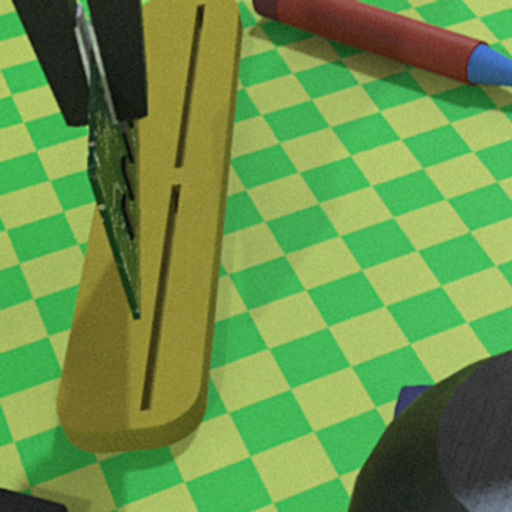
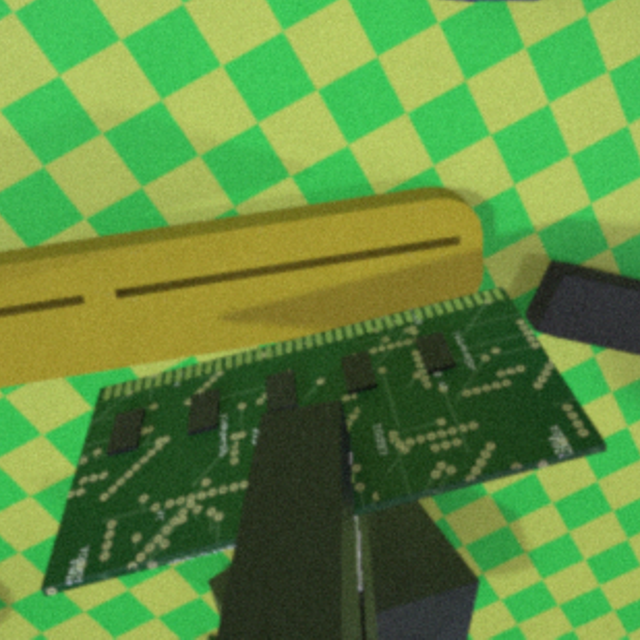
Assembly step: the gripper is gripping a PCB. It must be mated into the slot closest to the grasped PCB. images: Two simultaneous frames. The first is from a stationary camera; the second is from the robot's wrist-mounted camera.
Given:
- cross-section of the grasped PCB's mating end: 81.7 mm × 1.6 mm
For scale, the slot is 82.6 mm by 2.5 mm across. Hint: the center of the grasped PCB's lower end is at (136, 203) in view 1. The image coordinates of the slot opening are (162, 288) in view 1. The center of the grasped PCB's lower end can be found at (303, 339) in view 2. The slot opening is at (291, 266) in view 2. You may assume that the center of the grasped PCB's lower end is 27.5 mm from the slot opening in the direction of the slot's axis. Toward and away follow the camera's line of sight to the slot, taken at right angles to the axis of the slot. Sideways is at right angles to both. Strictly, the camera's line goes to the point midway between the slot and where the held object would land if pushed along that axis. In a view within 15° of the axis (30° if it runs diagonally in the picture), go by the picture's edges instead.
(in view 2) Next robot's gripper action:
Roll the PCB 6.3° clockwise, as seen from its tail end. Then slide it straight in.
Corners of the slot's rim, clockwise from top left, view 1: (171, 187), (180, 186), (151, 406), (140, 407)
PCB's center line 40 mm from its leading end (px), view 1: (94, 60)
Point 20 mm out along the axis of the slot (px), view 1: (144, 227)
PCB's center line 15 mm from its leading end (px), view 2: (310, 392)
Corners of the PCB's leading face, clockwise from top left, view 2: (109, 384), (493, 287), (494, 294), (112, 391)
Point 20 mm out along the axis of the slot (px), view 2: (298, 316)
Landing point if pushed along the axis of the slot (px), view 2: (292, 266)
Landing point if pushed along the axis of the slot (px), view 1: (162, 289)

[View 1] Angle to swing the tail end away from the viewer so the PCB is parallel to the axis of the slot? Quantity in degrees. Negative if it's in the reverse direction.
-0.5
